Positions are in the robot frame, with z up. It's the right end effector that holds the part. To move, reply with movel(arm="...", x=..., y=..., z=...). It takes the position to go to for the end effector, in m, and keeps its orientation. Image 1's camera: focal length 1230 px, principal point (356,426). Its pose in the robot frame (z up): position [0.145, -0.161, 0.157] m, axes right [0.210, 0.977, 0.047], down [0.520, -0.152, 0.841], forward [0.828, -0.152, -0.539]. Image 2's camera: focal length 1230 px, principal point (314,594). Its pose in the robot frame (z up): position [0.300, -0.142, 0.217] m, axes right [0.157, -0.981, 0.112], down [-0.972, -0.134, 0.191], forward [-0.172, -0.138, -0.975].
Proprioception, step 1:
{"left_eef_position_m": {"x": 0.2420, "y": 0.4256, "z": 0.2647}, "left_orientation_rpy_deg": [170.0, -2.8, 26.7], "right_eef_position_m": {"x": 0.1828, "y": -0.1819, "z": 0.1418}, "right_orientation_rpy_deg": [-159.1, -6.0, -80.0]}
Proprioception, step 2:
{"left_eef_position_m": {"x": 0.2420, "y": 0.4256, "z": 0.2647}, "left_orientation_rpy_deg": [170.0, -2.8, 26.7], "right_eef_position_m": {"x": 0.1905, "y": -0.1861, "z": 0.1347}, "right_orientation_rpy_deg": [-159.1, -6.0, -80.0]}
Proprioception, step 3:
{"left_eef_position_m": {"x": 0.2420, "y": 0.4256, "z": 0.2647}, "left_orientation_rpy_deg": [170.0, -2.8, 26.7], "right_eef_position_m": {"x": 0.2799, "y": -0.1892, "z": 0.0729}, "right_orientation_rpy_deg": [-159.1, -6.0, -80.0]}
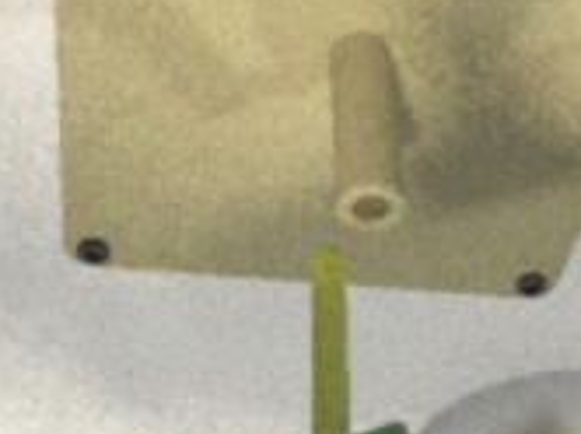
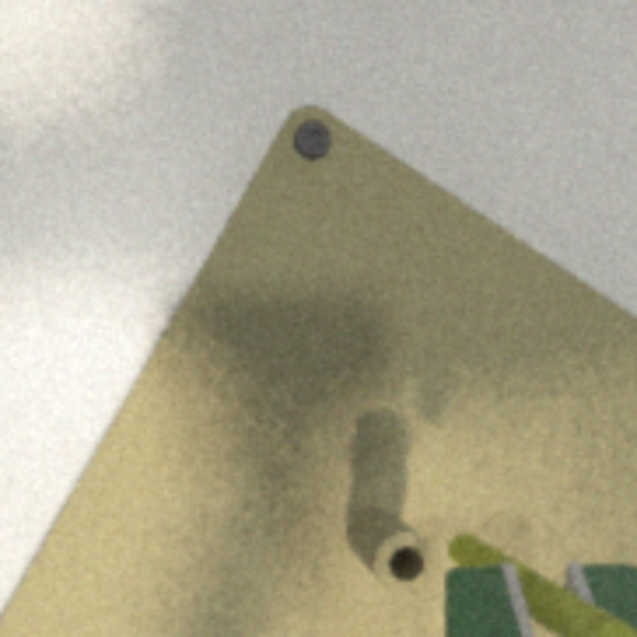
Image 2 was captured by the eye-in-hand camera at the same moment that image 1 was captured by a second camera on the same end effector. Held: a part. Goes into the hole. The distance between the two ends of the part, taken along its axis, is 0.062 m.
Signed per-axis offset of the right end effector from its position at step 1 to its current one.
{"x": 0.0971, "y": -0.0073, "z": -0.0689}
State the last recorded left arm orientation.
[170.0, -2.8, 26.7]
